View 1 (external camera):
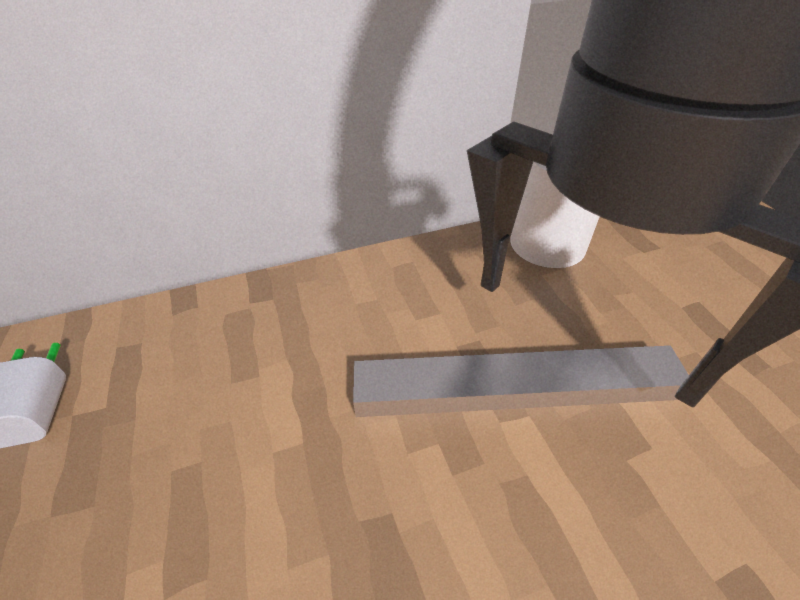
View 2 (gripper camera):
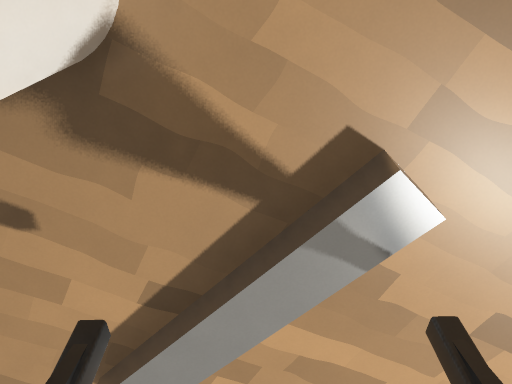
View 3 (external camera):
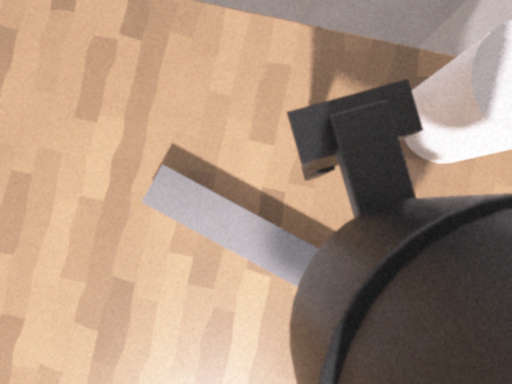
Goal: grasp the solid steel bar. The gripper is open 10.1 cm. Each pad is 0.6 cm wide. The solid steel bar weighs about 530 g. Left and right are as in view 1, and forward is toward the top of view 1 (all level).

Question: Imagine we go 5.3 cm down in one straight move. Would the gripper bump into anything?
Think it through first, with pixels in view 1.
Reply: Path of the gripper's tip: (576, 335) to (552, 391)
Height above the table: 3.3 cm to -2.0 cm
After 3.4 cm, a finger hits the table at (647, 432).
Answer: Yes.
